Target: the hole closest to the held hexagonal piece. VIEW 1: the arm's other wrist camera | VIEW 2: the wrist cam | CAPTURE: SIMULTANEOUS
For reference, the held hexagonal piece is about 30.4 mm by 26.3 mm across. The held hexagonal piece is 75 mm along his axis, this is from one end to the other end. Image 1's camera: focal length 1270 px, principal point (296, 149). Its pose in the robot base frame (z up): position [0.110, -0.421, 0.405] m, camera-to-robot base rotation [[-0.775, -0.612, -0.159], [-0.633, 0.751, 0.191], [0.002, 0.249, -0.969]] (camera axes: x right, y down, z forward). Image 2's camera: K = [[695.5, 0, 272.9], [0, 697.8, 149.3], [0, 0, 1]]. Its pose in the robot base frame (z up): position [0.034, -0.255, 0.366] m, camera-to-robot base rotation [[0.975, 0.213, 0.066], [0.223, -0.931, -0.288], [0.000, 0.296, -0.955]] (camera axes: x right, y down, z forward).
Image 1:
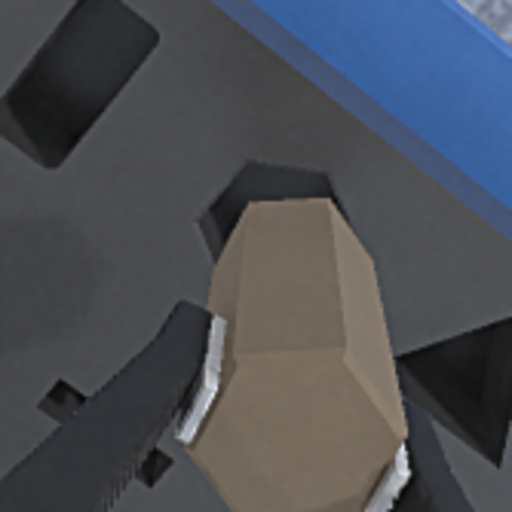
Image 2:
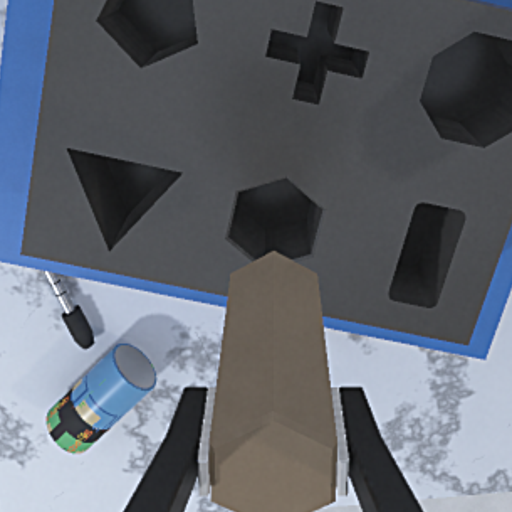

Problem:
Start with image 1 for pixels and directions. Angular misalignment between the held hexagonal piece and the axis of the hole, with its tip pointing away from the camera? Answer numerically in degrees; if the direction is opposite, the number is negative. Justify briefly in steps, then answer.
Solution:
If it were straight, the held hexagonal piece would be seen about 20° from end-on
It's seen about 19° from end-on
Its tail end leans 20 - 19 = 1° toward the camera, so its tip points away from the camera
Answer: 1
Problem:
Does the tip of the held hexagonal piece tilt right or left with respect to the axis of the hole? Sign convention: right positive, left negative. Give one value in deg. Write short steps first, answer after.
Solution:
Tip at (292, 263)
50 mm back along its center line: (294, 370)
If it were straight, that would be at (292, 373)
The difference has a component of 2.3 px right
At about 6.53 px/mm, that's 2.3 / 6.53 = 0.4 mm
Its tail end leans asin(0.4 / 50) = 0° that way
Answer: 0
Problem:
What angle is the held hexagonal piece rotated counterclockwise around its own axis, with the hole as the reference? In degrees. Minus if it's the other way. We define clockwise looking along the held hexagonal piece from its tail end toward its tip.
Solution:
13
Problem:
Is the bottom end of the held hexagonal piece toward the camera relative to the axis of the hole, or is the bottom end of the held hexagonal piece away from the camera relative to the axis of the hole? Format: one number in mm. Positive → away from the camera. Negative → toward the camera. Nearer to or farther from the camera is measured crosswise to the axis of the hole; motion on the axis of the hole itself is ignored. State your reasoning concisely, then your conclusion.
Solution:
Image 1: tip at (292, 263), hole at (276, 235)
Image 2: tip at (273, 293), hole at (275, 224)
Let g be the gap along the axis, d the offset away from image 1's camera, and s the offset to the right in image 1
s ≈ 3.5 mm
In image 1 it looks 5.3 mm out along the axis: 0.31 g + 0.95 d - 0.02 s = 5.3
In image 2 it looks 21.2 mm out along the axis: 0.4 g - 0.84 d + 0.38 s = 21.2
Solving: g = 36.5 mm, d = -6.3 mm
Answer: -6.3
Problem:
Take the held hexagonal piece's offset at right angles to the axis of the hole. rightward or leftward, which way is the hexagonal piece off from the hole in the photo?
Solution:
rightward
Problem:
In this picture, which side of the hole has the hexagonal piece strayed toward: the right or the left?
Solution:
It has strayed toward the right.
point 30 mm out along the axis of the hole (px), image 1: (274, 283)
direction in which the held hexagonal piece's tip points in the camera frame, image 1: [-0.01, -0.24, 0.97]
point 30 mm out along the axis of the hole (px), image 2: (275, 262)
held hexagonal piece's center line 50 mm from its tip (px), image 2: (273, 399)
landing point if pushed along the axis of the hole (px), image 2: (273, 243)
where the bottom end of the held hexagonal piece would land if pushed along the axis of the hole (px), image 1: (293, 208)
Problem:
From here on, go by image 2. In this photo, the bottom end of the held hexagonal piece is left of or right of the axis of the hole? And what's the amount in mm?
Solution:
left, 0.5 mm
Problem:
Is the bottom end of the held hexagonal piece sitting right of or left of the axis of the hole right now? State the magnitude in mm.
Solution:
left, 0.5 mm
